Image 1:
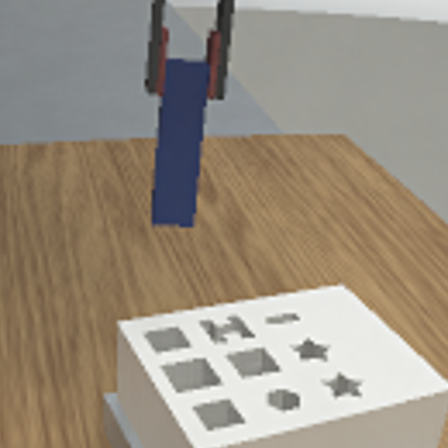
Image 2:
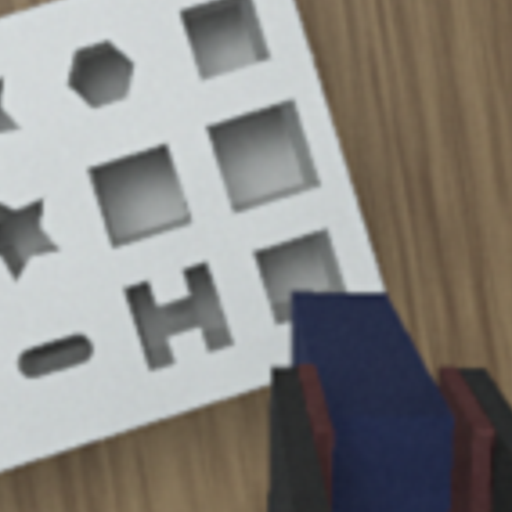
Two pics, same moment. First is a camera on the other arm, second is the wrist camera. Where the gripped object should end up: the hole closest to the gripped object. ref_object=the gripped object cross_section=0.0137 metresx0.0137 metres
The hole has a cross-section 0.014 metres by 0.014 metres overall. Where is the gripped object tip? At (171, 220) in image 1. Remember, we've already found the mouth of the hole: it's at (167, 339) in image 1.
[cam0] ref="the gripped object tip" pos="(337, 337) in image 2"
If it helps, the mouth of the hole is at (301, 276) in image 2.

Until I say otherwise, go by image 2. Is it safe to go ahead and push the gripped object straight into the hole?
No. Swing the gripped object's tail end 3° to the right and 8° toward the top of the picture, pivoting on its tip. Turn it 18° anticlockwise, as seen from its tail end. Move the gripped object 4 mm toward the top of the picture. Then push it straight in.
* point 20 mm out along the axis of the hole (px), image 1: (169, 290)
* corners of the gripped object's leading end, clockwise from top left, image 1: (150, 213), (190, 215), (194, 227), (152, 225)
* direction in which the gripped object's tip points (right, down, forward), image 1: [-0.11, 0.92, 0.38]
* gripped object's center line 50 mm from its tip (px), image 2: (383, 467)
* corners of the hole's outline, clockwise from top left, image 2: (252, 251), (327, 227), (350, 302), (276, 326)
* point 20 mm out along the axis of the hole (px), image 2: (316, 288)
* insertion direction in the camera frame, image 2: [-0.03, -0.04, 1.00]
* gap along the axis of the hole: 44 mm
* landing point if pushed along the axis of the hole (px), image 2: (300, 301)
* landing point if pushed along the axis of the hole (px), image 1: (167, 332)
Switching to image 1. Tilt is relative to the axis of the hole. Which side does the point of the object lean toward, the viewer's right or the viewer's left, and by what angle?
The viewer's left, 2°
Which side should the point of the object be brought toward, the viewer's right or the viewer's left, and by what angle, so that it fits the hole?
The viewer's right, 2°
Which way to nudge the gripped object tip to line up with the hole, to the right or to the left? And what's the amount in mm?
0 mm
